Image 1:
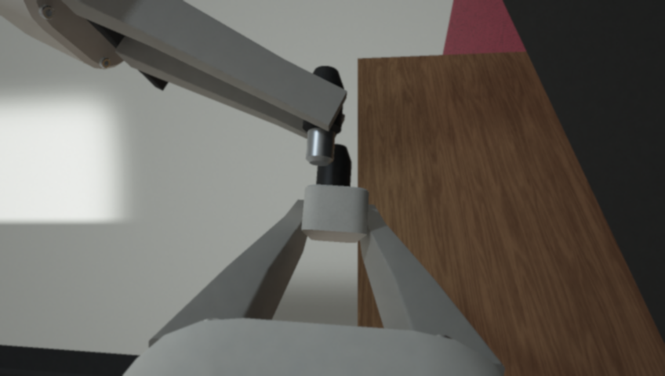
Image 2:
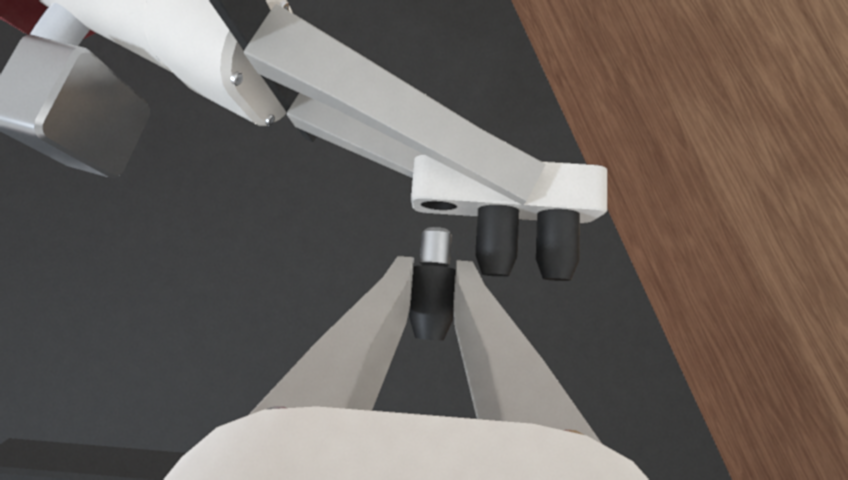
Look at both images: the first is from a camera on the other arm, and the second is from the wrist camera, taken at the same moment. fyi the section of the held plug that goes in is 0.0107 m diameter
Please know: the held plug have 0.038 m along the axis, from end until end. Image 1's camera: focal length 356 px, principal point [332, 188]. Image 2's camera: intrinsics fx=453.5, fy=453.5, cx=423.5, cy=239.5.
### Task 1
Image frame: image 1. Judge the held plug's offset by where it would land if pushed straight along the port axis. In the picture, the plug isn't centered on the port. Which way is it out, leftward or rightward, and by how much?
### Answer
Leftward, 6 mm
